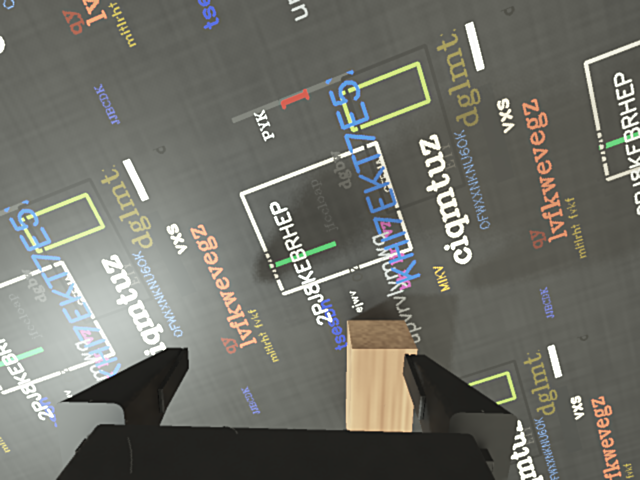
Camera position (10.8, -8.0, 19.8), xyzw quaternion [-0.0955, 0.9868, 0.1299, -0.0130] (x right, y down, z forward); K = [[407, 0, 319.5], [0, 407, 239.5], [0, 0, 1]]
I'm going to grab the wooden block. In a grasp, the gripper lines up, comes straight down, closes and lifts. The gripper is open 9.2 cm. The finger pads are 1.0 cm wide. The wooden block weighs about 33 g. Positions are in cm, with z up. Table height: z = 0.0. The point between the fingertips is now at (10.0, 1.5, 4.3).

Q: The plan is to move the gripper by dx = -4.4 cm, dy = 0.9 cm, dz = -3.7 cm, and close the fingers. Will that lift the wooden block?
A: Yes.
